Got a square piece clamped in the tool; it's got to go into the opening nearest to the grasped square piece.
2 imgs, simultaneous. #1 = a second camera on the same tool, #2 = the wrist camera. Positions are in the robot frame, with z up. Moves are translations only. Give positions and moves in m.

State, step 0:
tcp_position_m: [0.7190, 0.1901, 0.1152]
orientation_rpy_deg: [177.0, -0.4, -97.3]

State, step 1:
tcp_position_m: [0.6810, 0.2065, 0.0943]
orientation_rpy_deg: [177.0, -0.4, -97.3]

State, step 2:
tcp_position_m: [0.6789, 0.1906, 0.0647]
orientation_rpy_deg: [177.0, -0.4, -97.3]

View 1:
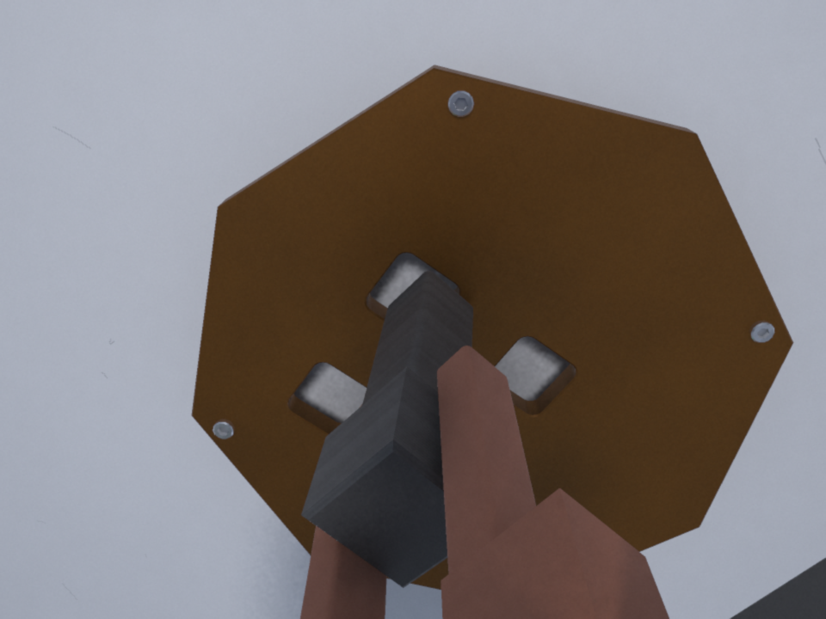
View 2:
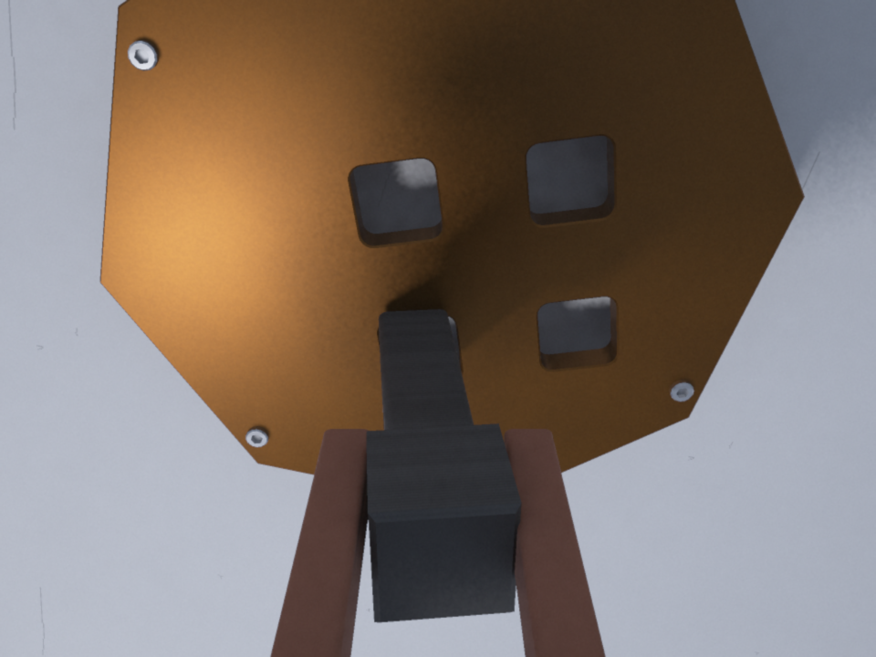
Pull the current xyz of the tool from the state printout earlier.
[0.6789, 0.1906, 0.0647]
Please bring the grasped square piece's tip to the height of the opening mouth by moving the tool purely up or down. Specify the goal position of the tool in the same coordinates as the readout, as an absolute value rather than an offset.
[0.6789, 0.1906, 0.0622]
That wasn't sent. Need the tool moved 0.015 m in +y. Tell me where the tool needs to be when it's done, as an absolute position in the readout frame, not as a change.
[0.6789, 0.2056, 0.0647]
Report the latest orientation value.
[177.0, -0.4, -97.3]
